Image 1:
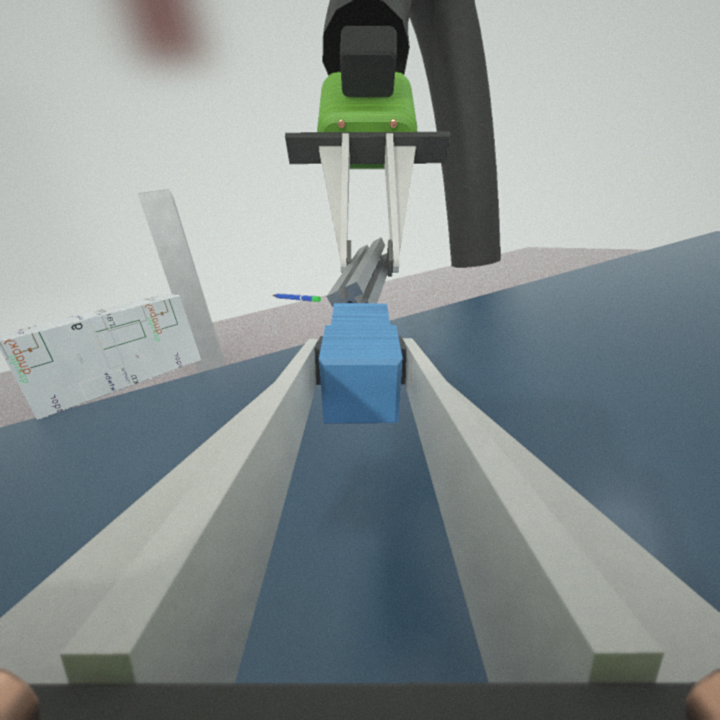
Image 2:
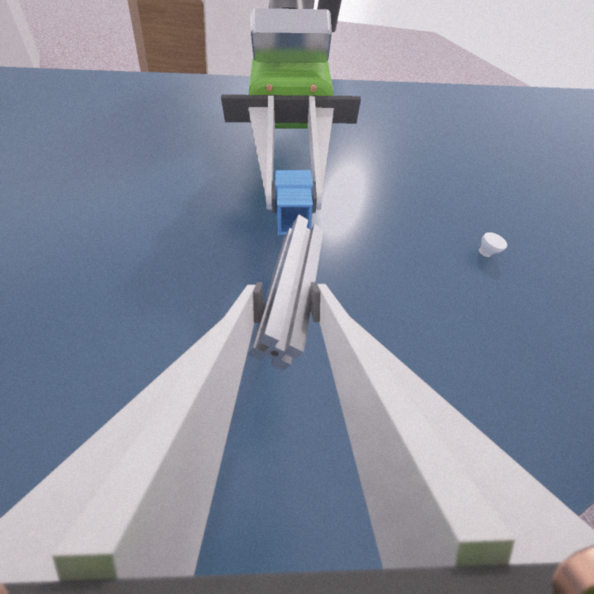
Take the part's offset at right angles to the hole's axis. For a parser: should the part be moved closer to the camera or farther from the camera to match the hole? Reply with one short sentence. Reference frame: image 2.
It should be moved farther from the camera.
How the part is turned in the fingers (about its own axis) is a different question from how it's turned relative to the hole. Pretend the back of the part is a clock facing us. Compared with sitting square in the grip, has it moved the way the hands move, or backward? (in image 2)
It has moved the way the hands move, 28.6°.
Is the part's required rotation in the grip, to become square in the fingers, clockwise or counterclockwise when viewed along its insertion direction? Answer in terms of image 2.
Counterclockwise
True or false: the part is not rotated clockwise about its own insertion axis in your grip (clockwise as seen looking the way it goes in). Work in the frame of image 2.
False
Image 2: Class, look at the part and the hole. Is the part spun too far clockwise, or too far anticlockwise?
clockwise
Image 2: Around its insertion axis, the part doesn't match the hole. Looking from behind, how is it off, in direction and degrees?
Clockwise by 28.5°
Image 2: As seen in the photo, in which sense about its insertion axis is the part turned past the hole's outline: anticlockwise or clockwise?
clockwise
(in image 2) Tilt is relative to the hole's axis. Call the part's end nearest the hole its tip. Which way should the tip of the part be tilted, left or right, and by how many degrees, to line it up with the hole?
Left, 9.9 degrees
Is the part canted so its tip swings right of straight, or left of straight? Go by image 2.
Right
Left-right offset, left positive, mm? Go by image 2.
-5 mm
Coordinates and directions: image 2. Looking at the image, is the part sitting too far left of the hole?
No
